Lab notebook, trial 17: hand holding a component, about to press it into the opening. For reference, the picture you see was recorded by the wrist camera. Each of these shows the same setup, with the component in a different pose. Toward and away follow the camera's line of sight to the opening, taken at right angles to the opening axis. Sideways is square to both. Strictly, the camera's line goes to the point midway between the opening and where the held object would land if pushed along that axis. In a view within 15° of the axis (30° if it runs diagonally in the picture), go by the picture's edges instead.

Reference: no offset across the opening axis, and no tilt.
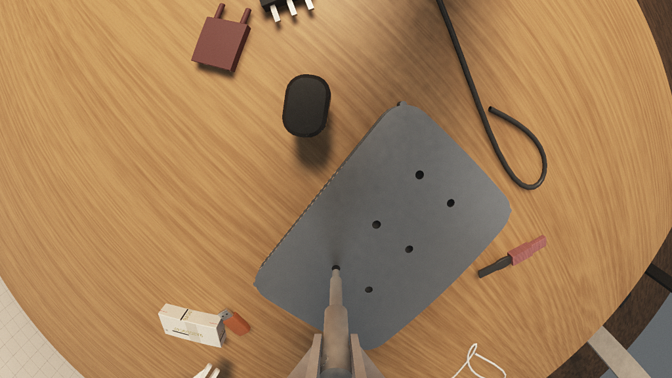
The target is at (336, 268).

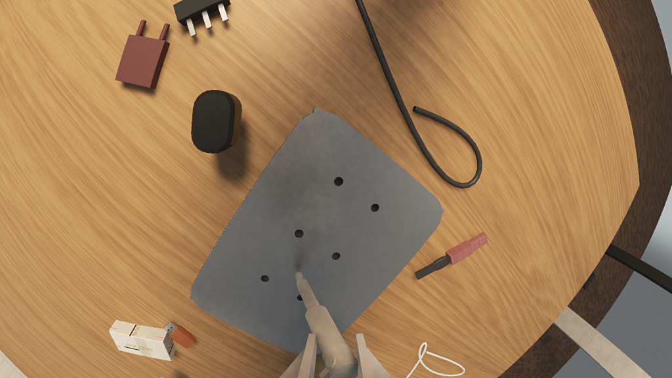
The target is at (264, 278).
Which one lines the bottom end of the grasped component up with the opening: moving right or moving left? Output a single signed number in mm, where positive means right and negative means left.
-24.9
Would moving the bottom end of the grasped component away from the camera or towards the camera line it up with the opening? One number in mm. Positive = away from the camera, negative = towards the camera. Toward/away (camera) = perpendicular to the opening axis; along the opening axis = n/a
8.5

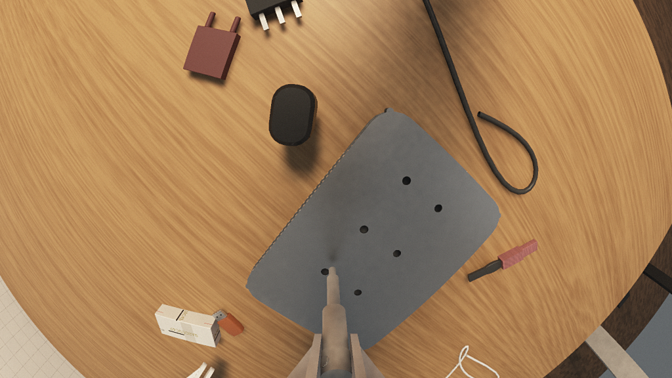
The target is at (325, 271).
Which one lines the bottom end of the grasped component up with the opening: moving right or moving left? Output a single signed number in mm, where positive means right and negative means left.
-5.5
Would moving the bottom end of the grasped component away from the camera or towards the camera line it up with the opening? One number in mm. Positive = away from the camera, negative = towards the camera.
7.3

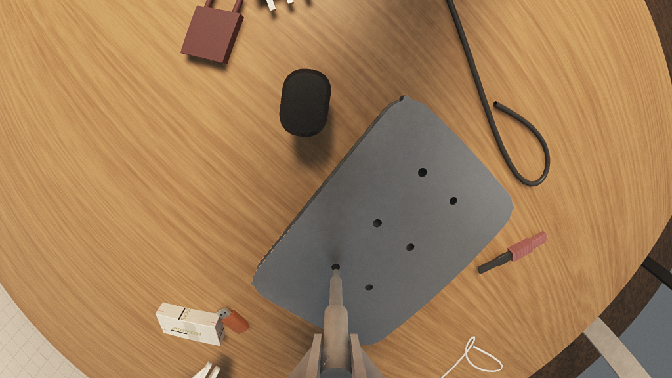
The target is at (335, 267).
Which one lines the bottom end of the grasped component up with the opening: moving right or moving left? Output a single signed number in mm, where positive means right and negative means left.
-0.1
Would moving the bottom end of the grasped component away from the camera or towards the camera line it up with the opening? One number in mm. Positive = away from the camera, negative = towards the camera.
-3.1

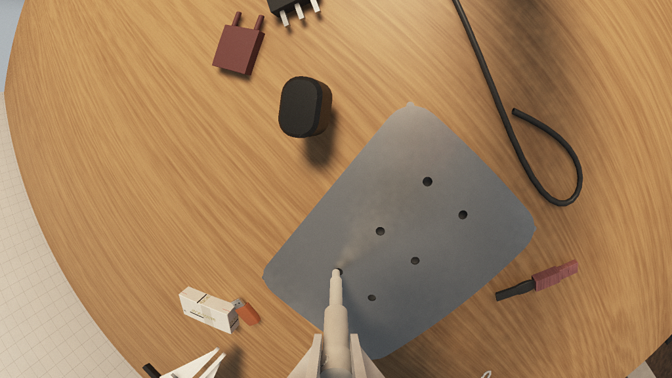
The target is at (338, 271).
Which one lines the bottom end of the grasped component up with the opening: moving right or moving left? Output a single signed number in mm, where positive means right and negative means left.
1.8
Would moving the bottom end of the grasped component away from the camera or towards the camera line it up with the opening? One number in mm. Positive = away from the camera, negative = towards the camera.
0.3

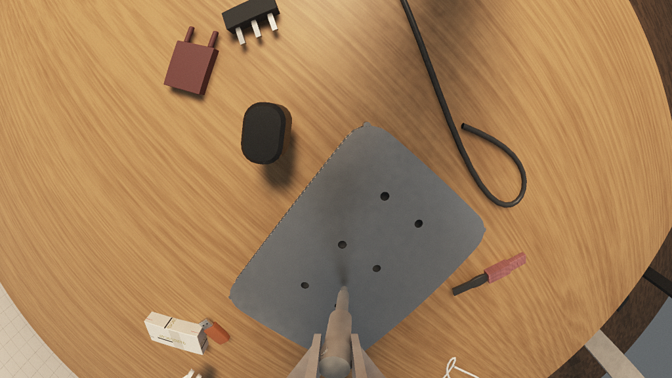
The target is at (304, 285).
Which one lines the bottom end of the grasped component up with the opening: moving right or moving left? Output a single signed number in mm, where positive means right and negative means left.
-30.5
